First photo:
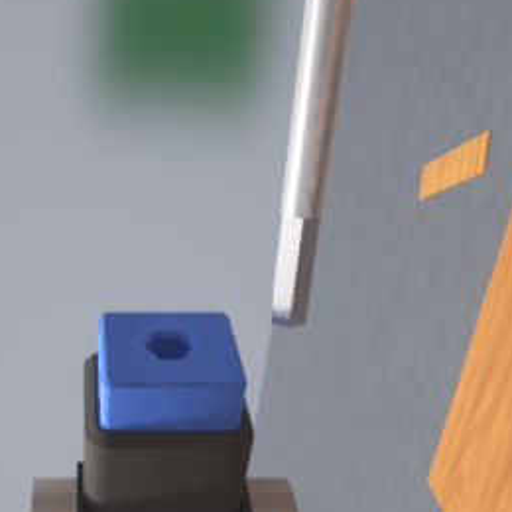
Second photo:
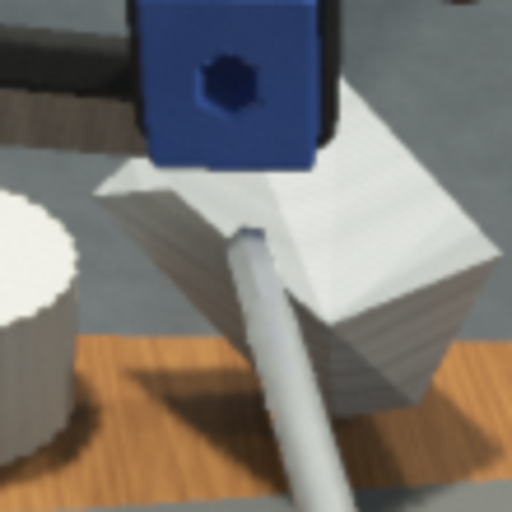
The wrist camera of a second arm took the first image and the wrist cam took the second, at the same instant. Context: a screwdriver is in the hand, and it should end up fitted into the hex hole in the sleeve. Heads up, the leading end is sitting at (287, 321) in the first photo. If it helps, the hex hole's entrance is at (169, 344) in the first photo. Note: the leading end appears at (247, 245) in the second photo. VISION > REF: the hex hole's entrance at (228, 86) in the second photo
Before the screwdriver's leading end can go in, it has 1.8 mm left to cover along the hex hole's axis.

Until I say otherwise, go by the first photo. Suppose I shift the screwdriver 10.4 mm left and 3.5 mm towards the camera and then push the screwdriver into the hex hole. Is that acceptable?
Not yet. Tilt the screwdriver's back end 3° right and 11° towards the camera, pivoting on its leading end. Roll it 19° clockwise, as seen from its back end. Then make that move, and slide it straight in.
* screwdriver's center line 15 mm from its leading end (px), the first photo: (309, 153)
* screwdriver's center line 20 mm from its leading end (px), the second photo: (293, 400)
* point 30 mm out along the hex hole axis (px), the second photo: (198, 327)
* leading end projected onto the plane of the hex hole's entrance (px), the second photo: (248, 232)
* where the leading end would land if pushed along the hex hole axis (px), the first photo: (284, 338)
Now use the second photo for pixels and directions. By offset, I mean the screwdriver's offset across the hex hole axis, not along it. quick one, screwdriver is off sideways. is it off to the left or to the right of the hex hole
to the right
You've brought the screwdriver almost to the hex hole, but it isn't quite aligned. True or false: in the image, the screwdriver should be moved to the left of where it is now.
True
